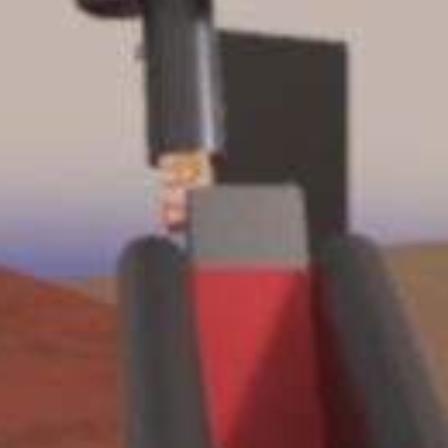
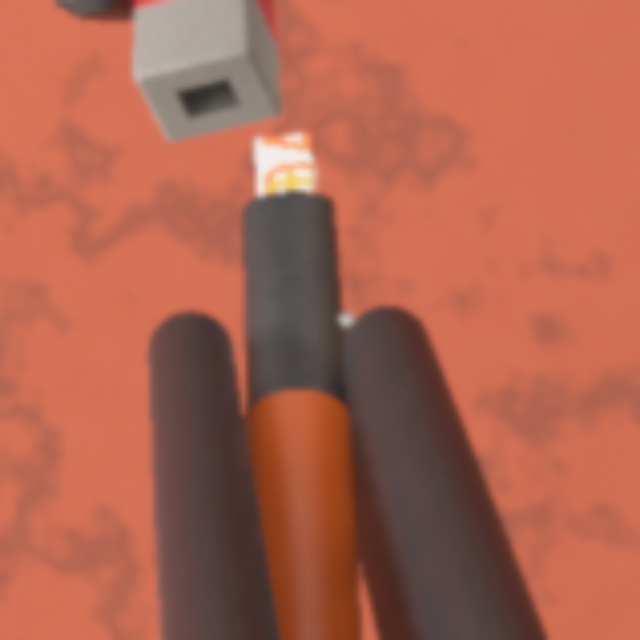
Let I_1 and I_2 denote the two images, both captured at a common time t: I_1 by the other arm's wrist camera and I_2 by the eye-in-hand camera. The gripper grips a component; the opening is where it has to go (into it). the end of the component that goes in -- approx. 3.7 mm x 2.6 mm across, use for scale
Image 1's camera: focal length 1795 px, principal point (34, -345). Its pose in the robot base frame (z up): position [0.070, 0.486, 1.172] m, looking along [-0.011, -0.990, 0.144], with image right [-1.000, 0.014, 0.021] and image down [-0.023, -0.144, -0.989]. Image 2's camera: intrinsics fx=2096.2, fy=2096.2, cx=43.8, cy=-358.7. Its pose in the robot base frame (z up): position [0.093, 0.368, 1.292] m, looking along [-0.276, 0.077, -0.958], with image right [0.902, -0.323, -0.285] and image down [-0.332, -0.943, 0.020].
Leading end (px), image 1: (189, 227)
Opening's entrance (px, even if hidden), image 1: (240, 207)
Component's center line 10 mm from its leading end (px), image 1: (182, 109)
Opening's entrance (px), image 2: (208, 98)
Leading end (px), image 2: (285, 148)
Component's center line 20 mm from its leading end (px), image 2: (297, 386)
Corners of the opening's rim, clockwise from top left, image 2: (174, 91), (228, 78), (242, 105), (188, 118)
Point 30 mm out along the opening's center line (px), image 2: (220, 491)
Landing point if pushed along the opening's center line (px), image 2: (284, 136)
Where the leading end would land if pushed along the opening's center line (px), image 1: (189, 240)
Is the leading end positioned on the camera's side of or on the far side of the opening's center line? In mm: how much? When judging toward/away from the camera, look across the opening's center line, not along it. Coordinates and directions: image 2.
Far side, 4.0 mm
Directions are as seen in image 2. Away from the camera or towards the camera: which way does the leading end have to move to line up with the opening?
Towards
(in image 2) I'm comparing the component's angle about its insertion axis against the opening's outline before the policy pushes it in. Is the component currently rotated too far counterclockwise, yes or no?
No.
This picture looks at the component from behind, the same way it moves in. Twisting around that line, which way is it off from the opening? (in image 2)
Clockwise.
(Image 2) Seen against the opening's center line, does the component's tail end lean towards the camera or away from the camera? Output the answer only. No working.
Towards
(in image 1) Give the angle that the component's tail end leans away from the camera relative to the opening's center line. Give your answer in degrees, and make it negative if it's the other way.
-3
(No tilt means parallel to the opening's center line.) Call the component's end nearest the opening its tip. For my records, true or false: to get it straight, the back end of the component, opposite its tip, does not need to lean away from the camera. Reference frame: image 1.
False
